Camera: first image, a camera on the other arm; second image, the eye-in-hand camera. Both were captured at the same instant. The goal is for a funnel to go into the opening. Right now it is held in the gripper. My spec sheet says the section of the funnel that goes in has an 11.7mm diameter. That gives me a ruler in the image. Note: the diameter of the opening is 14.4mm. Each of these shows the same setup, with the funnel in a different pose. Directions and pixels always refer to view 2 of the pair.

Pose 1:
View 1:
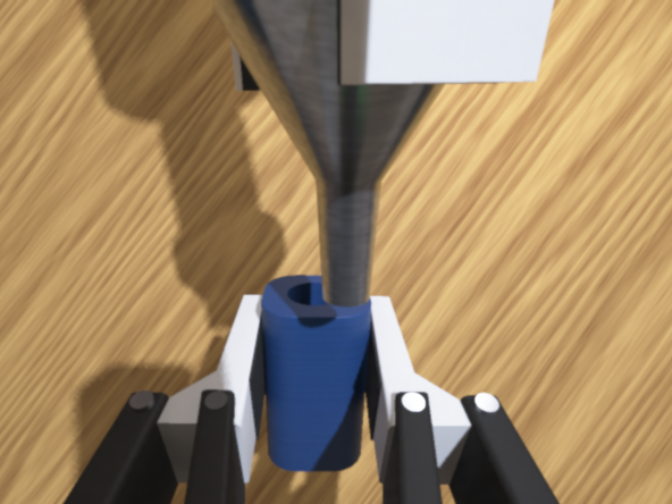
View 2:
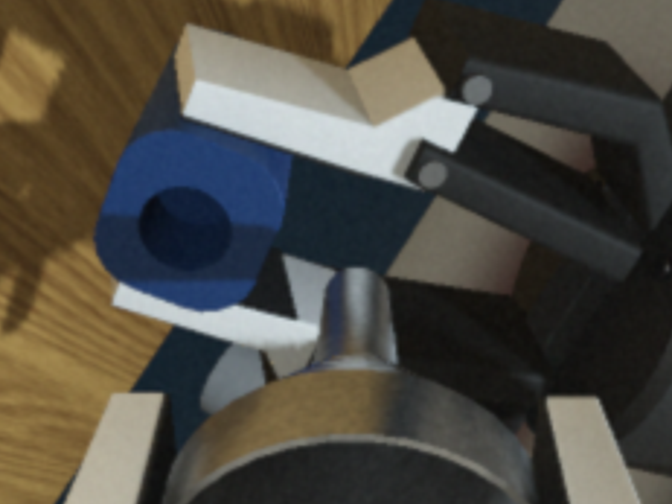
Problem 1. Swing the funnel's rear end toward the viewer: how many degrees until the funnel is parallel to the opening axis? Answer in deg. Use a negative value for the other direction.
1.2

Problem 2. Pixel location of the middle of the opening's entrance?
(185, 229)

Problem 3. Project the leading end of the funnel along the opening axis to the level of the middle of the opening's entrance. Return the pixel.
(356, 257)

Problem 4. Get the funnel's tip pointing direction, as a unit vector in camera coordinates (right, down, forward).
[0.00, -0.56, 0.83]

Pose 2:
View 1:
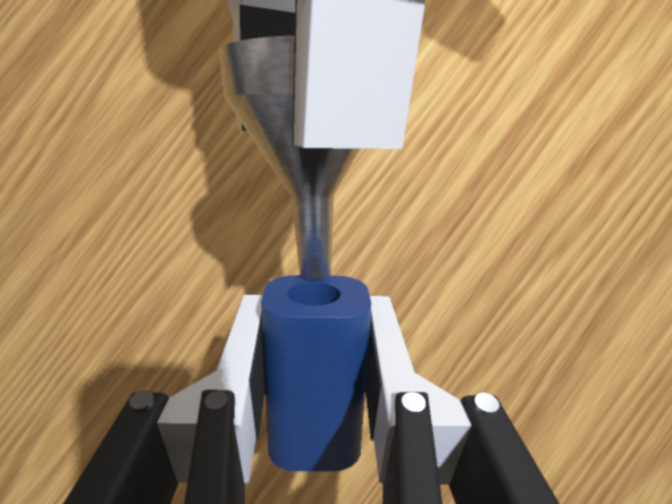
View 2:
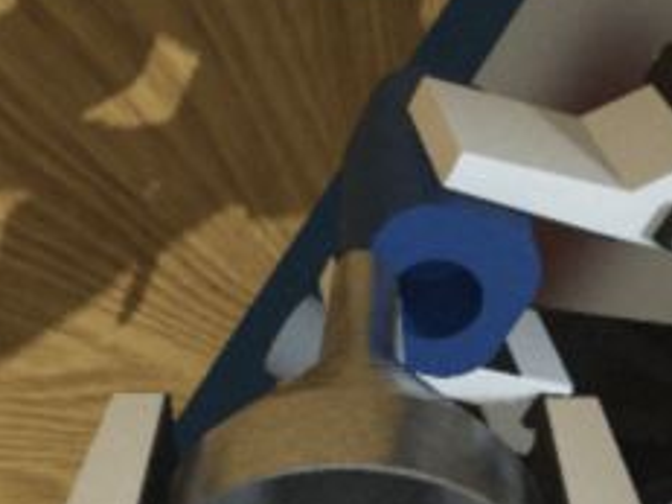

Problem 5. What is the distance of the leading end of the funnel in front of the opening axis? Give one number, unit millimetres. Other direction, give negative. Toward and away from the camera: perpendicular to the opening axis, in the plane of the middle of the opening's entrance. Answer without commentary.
5.6

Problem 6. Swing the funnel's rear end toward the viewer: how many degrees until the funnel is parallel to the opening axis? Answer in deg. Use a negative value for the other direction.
1.9

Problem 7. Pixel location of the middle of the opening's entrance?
(435, 300)

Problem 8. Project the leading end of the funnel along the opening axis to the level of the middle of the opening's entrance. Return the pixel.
(364, 272)

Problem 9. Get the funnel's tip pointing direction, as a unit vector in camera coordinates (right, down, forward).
[0.03, -0.63, 0.78]
